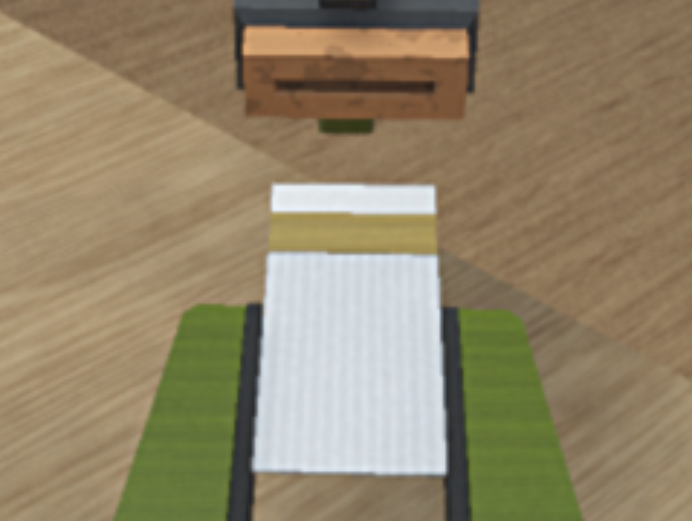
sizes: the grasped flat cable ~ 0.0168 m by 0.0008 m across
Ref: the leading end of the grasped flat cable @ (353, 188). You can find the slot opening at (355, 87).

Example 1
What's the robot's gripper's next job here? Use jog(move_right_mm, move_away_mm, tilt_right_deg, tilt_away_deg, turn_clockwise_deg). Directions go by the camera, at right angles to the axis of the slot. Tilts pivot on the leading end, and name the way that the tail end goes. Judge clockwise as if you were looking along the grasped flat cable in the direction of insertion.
jog(0.0, 0.0, 0, 0, 0)
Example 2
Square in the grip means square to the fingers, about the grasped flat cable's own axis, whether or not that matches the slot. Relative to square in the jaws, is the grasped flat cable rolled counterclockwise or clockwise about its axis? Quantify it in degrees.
0°
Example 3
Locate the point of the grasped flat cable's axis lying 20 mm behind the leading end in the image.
(351, 330)
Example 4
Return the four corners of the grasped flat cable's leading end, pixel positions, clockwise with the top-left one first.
(273, 184), (434, 187), (433, 192), (273, 189)
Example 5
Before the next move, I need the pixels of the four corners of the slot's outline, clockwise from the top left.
(276, 80), (434, 82), (433, 95), (276, 92)
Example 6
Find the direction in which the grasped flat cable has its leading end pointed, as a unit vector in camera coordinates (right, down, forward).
[0.03, -0.59, 0.81]
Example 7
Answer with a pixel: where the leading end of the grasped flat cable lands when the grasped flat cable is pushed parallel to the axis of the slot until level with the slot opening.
(355, 87)
